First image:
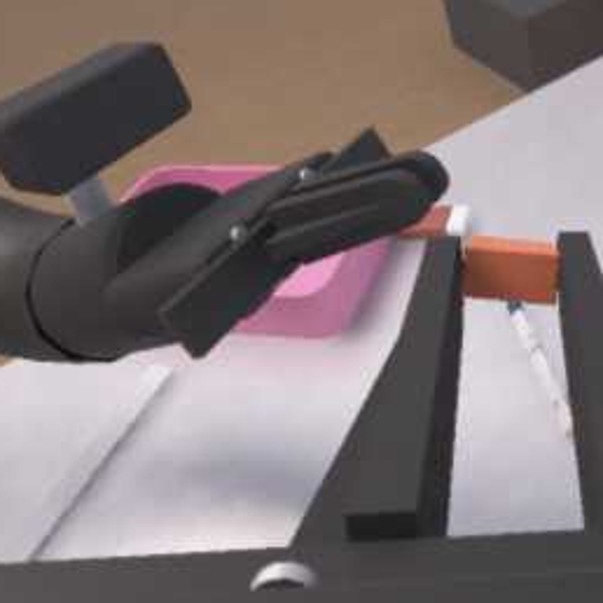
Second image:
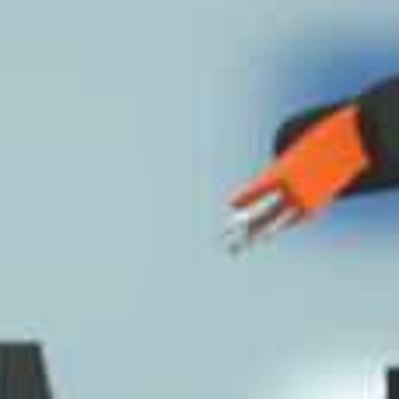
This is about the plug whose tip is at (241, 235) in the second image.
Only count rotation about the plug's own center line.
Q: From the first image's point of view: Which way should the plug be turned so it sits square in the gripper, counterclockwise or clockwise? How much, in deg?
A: counterclockwise, 7°
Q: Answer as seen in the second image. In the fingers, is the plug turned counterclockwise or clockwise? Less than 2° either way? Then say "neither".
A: counterclockwise
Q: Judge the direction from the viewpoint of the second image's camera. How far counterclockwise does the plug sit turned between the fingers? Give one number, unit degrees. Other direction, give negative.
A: 7
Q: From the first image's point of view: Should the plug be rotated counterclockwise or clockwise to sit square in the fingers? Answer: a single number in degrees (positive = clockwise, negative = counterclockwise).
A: -7
